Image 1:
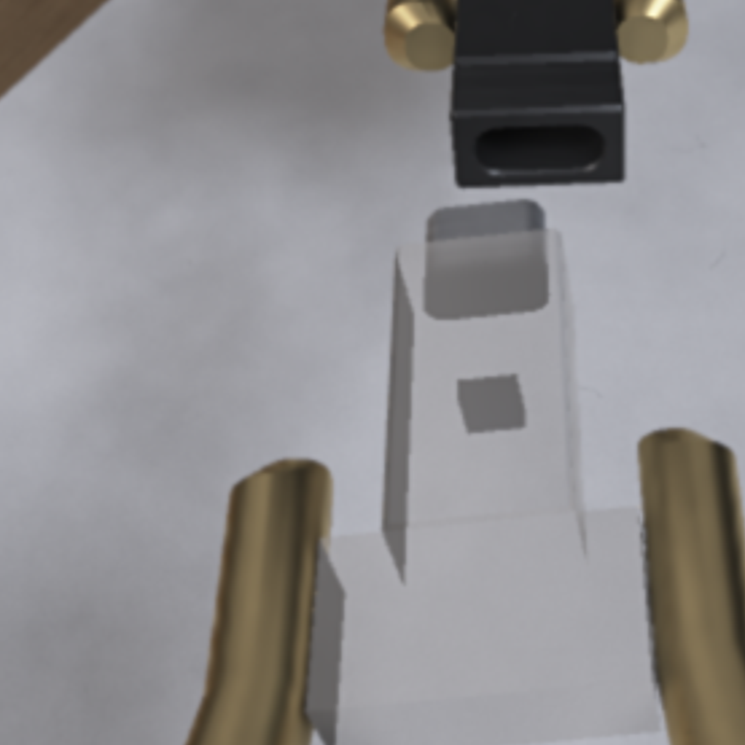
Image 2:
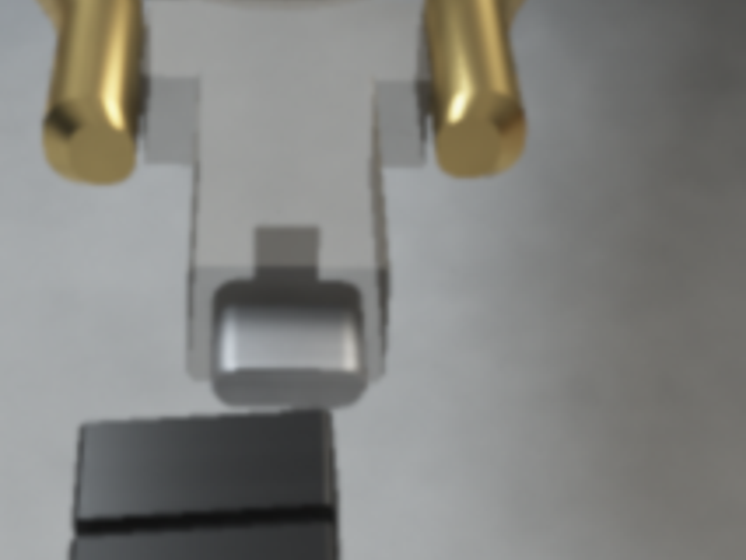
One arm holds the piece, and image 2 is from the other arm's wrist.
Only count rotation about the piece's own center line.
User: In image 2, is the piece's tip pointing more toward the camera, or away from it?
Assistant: toward
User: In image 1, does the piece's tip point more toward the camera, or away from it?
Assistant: away
